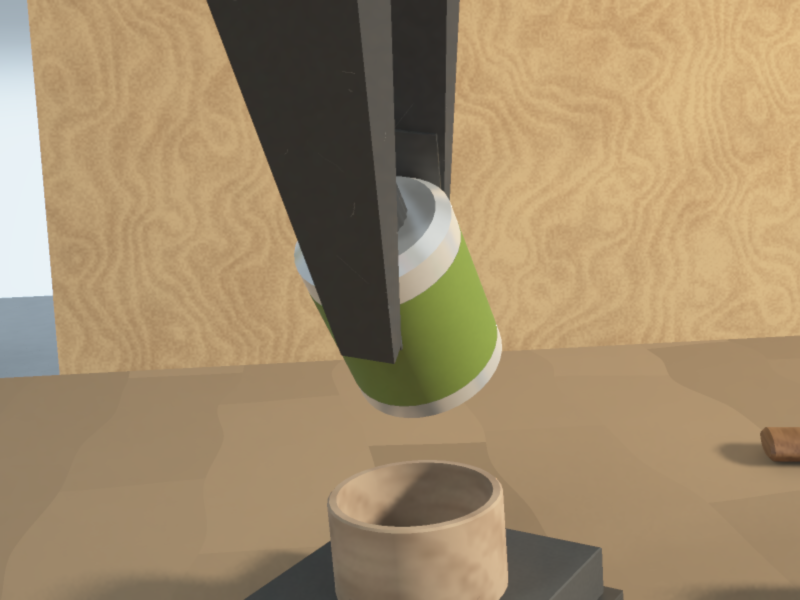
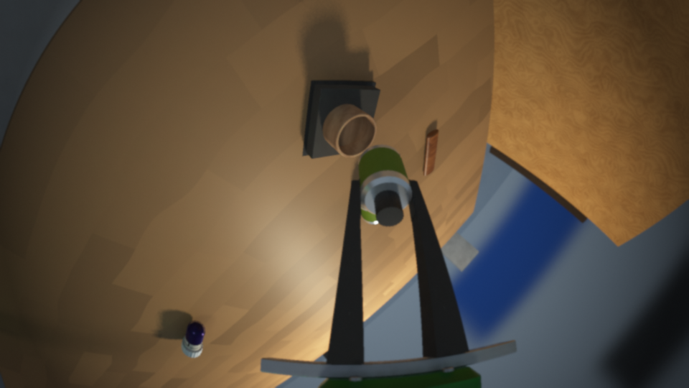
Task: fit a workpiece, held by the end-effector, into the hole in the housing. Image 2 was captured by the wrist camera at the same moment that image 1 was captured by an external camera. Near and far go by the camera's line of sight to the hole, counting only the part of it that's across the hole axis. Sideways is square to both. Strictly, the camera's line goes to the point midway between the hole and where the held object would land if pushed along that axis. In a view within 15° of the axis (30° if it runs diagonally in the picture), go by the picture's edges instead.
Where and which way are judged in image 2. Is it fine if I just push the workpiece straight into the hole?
No. Tilt the workpiece's back end 20° toward the top of the picture and 25° to the far side, pivoting on its leading end. Shift the workpiece 3 mm toward the top of the picture and 4 mm to the near side. Then push it straight in.
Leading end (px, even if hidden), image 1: x=432, y=366
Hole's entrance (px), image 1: x=414, y=492
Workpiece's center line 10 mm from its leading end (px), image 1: x=415, y=328
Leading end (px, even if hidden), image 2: x=379, y=161
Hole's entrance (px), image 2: x=357, y=136
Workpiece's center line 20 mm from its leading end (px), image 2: x=383, y=182
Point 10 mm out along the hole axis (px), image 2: x=366, y=143
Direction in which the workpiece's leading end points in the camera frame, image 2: [0.01, -0.65, 0.76]
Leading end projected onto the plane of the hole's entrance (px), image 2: x=357, y=143
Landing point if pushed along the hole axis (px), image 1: x=441, y=494
